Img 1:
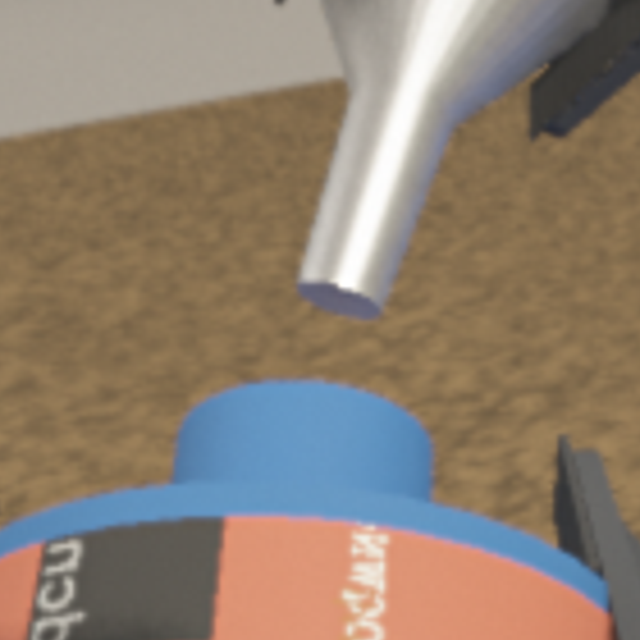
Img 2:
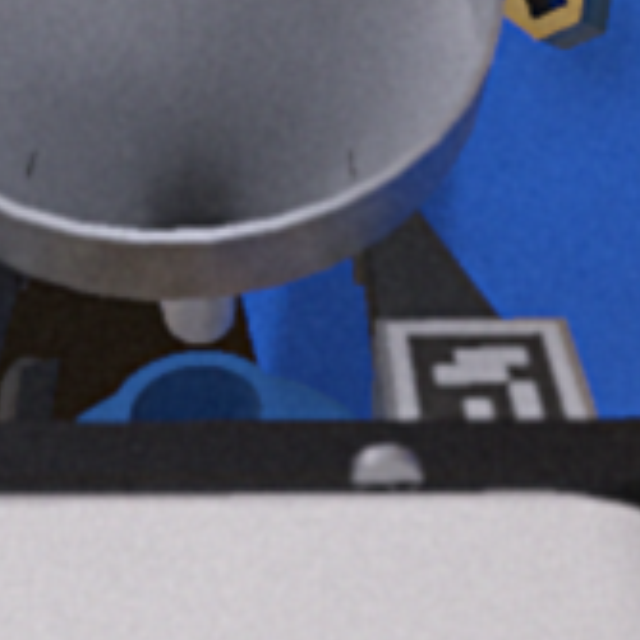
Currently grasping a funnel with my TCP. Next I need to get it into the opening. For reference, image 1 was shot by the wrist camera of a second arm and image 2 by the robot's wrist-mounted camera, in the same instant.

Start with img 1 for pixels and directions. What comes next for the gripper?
Tilt the funnel's rear end 14° to the left and 18° away from the viewer, pivoting on its tip. Then slide it straight in.
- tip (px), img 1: (338, 300)
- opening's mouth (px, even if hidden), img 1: (305, 452)
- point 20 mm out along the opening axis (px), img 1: (316, 297)
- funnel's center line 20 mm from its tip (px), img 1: (391, 143)
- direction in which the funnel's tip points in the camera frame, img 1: [-0.30, 0.92, -0.25]
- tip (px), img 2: (199, 311)
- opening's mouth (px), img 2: (195, 411)
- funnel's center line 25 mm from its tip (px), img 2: (194, 219)
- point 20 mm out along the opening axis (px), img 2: (183, 309)
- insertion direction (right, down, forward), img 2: [0.06, 0.86, 0.50]
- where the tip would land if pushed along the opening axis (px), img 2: (210, 414)
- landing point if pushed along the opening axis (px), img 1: (329, 456)
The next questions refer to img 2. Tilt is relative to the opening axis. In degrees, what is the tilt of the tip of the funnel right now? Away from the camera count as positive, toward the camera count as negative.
+23°
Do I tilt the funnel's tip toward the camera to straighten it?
Yes.
